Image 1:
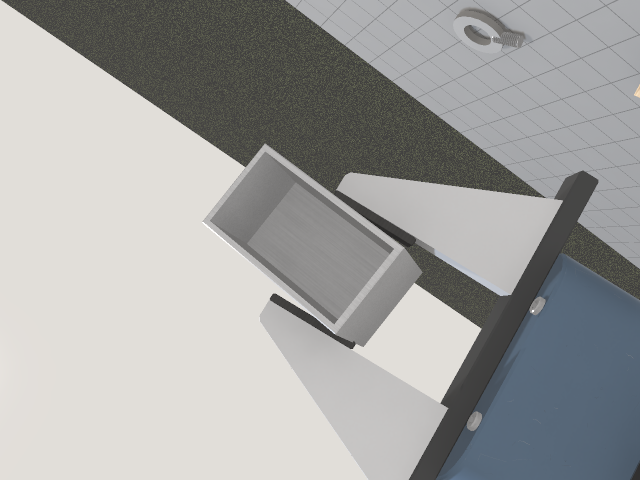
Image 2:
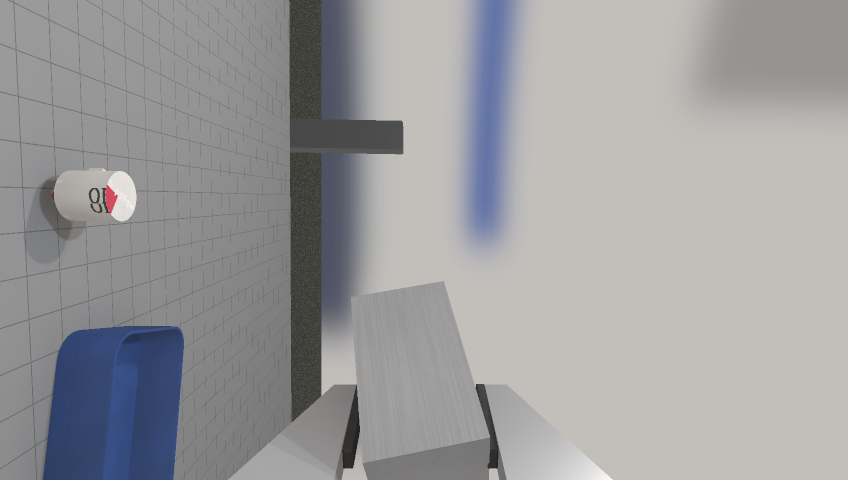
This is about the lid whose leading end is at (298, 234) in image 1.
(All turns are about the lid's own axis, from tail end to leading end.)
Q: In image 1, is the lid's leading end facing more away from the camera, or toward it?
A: Toward
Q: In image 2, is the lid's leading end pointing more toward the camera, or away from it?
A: Away
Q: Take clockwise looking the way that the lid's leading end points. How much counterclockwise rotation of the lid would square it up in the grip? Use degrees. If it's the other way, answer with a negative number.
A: -9
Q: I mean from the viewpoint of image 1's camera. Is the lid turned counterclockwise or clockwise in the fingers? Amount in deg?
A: Clockwise, 9°
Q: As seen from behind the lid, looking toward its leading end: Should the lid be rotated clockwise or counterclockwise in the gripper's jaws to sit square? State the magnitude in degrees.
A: Clockwise, 9°
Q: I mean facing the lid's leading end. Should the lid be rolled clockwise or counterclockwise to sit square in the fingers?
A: Counterclockwise
